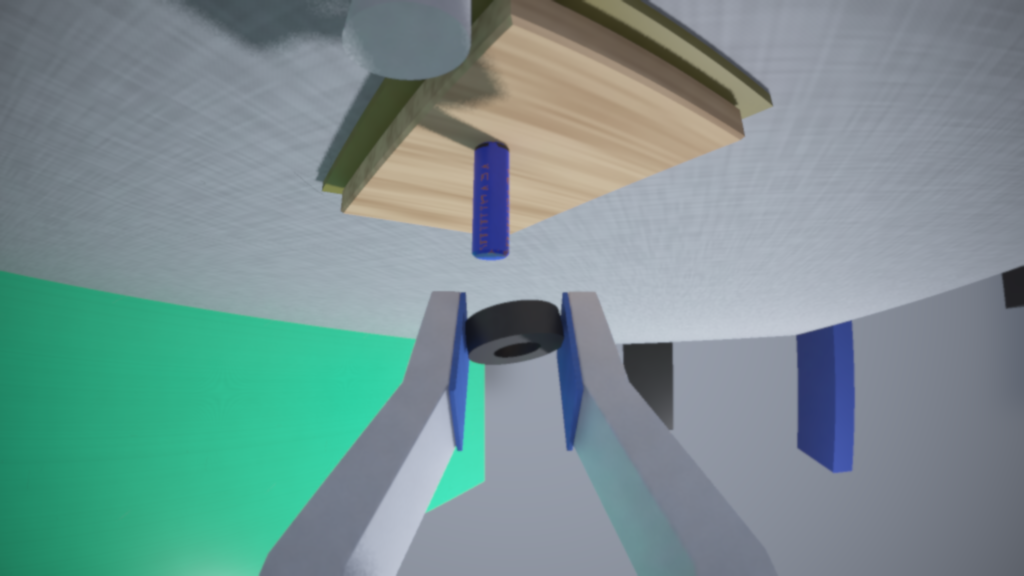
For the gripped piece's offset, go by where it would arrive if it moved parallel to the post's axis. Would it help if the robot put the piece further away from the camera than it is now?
No
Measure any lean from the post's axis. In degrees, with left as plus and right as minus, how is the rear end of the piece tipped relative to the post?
-9.5°
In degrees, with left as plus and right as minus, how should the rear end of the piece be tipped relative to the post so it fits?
+9.5°
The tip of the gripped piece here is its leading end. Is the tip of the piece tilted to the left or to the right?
The tip is tilted to the left.
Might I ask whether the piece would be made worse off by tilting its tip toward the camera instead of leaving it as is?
No
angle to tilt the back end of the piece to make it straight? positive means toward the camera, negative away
-14.4°
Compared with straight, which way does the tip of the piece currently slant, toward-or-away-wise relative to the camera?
Away from the camera
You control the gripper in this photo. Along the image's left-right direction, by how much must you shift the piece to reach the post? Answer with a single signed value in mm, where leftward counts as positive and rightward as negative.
+4.4 mm
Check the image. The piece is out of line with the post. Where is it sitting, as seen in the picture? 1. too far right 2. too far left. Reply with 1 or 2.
1
